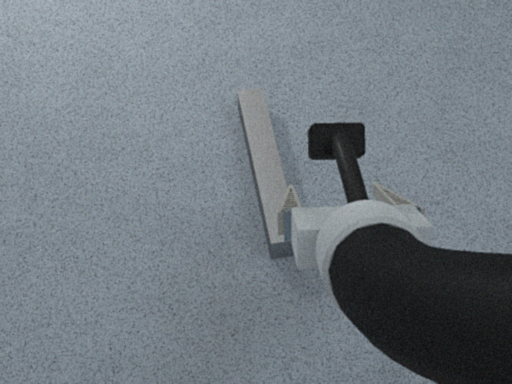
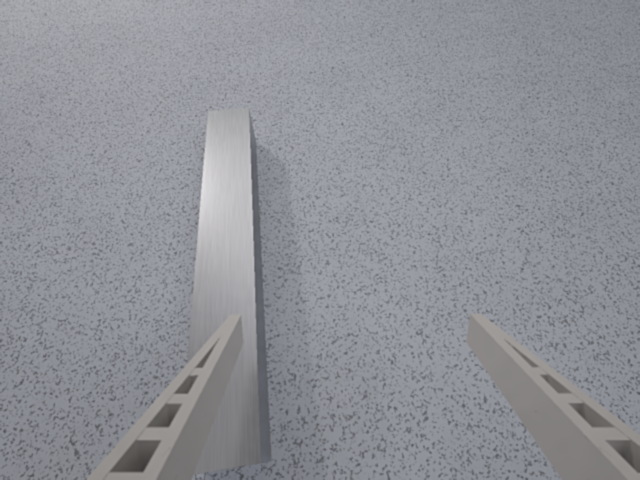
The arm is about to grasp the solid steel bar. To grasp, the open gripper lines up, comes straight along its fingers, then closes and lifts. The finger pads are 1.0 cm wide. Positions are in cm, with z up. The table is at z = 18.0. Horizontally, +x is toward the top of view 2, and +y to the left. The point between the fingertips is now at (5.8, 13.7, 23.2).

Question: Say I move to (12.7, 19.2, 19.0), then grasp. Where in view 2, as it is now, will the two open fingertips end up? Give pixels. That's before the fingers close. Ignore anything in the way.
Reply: (175, 227) and (304, 227)

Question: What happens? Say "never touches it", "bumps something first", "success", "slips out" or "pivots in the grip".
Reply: success

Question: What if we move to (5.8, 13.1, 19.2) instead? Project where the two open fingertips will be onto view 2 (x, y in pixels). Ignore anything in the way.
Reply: (276, 359) and (445, 359)

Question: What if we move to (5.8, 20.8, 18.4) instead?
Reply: (104, 365) and (263, 364)
